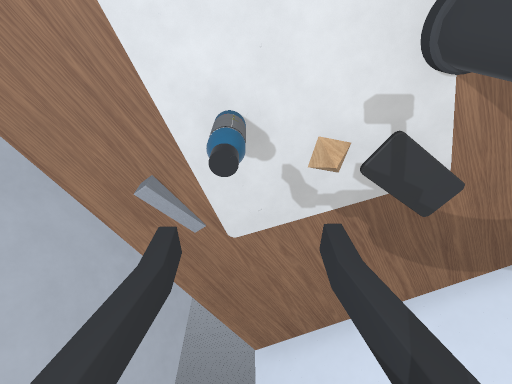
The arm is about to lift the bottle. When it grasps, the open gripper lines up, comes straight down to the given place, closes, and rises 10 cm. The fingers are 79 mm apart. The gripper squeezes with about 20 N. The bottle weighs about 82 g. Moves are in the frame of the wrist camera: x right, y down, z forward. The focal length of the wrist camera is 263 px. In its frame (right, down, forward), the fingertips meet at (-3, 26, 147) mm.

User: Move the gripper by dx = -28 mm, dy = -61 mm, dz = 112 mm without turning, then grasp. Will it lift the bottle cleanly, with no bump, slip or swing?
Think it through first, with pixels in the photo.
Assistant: Open fingertips: (183, 156) and (264, 155)
Their height above the table: 88 mm
Way in: clear.
The fingers overlap it by 18 mm from their tips.
Width at the pads: 27 mm
Once gripped, the pads press on it head-on.
Weight: about 82 g
Center of mass: (227, 140), 1 mm horizontally from the middle of where it's gripped
The pads can hold that.
Answer: Yes

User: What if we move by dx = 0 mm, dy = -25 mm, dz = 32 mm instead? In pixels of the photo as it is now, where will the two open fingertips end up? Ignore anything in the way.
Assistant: (193, 194) and (309, 193)

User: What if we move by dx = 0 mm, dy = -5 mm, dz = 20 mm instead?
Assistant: (188, 225) and (313, 223)

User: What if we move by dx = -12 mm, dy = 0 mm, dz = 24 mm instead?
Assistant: (171, 233) and (293, 231)

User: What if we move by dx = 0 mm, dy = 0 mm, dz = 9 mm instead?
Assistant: (184, 237) and (317, 234)

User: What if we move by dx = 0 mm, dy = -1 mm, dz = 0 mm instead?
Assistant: (179, 237) and (321, 235)

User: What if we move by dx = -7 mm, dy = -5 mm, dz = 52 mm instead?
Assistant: (190, 220) and (295, 218)

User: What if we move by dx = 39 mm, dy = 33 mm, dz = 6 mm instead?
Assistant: (249, 295) and (385, 291)

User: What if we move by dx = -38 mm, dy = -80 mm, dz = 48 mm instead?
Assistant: (147, 119) and (254, 118)
